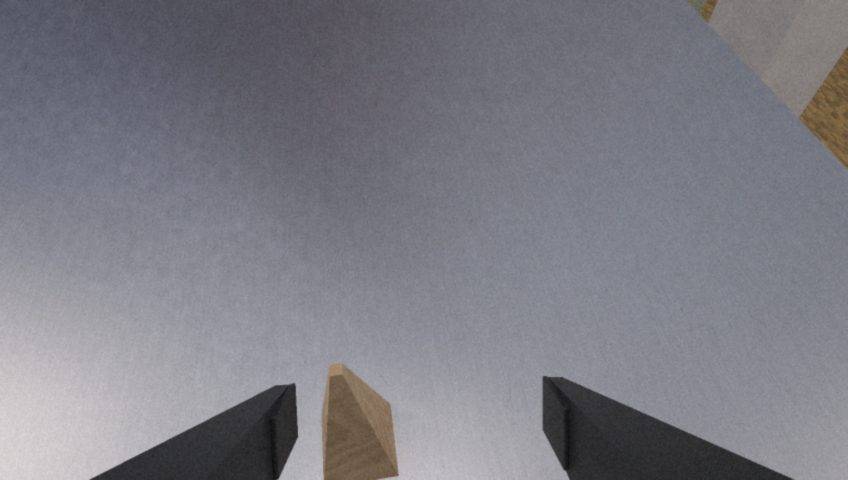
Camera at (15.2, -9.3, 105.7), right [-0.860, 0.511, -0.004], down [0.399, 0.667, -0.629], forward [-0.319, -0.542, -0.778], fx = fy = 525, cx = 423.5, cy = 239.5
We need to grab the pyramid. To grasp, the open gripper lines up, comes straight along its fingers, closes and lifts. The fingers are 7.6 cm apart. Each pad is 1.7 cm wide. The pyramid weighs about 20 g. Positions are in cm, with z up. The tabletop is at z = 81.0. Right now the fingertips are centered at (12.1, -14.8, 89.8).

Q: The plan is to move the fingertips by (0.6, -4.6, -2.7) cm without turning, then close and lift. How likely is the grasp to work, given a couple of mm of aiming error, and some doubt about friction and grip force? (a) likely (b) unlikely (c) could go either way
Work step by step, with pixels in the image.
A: Open fingertips: (250, 344) and (444, 338)
Their height above the table: 6.1 cm
Way in: clear.
The fingers overlap it by 2.8 cm from their tips.
Width at the pads: 0.8 cm
Once gripped, the pads press on it about 15° from head-on.
Weight: about 20 g
Center of mass: (353, 426)
The pads can hold that.
Answer: a

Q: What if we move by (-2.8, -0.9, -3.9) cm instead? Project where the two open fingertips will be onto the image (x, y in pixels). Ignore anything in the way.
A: (375, 392) and (568, 387)

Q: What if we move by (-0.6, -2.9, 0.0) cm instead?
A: (281, 329) and (502, 323)

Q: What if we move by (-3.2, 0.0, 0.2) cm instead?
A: (389, 357) and (621, 351)

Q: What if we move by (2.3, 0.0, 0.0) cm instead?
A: (222, 449) and (479, 442)
